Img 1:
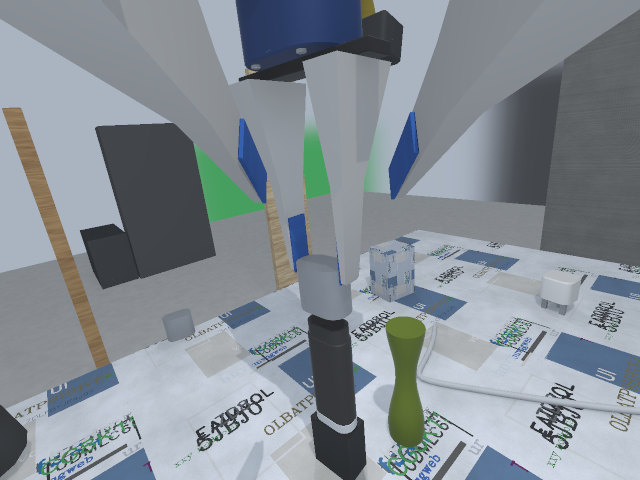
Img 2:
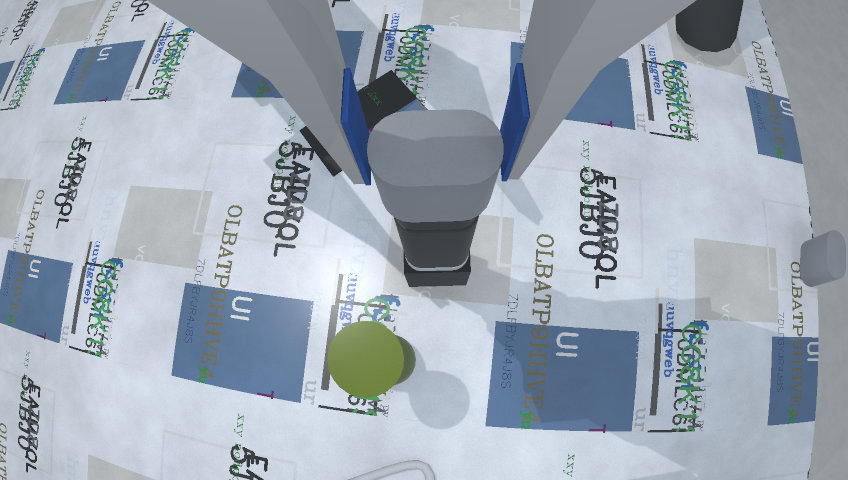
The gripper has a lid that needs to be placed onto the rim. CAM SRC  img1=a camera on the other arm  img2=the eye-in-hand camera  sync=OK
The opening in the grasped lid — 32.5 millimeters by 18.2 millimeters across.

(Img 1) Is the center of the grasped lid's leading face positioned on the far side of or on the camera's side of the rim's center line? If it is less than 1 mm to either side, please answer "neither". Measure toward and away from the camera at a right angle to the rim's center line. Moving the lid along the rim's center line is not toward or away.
neither
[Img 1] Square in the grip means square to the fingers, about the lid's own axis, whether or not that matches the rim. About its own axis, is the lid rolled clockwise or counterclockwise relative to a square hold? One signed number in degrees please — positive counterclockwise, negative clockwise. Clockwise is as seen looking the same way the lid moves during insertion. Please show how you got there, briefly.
Across its leading end, its midline runs from (306, 300) to (348, 315)
Square in the fingers, that would run from (306, 300) to (348, 315)
So it's rolled about 0°
=> 0
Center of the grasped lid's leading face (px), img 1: (326, 307)
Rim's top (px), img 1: (327, 321)
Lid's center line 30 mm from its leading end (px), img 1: (322, 267)
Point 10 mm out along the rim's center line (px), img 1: (326, 308)
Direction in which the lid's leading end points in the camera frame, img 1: [0.09, 0.95, 0.30]
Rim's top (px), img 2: (436, 199)
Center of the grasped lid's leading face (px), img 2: (436, 189)
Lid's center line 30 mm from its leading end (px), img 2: (435, 151)
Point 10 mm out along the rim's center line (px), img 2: (436, 189)
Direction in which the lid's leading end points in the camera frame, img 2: [0.03, 0.25, 0.97]
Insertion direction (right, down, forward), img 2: [0.03, 0.25, 0.97]
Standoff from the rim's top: 10.4 mm
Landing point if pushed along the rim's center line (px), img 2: (436, 199)
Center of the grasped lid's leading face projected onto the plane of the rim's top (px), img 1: (327, 321)
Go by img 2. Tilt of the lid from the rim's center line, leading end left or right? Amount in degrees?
0°
